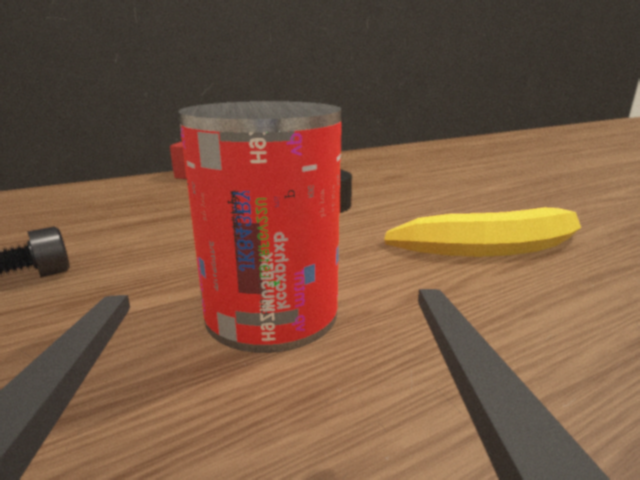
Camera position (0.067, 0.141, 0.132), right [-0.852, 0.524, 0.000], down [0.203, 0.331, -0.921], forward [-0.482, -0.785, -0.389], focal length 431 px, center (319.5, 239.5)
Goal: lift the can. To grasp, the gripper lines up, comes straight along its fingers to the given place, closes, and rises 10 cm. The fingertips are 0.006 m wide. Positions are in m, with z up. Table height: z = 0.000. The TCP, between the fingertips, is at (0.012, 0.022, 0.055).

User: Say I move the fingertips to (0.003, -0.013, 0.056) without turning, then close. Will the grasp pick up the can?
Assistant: No

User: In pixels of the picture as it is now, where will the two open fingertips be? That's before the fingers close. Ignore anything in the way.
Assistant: (138, 255) and (377, 251)

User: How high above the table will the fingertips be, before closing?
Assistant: 0.056 m

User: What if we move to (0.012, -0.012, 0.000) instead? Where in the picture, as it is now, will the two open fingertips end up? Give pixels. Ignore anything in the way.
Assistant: (136, 371) and (355, 365)

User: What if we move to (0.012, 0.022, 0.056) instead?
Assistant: (128, 298) and (418, 292)

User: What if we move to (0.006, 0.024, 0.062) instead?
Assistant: (145, 279) and (435, 274)
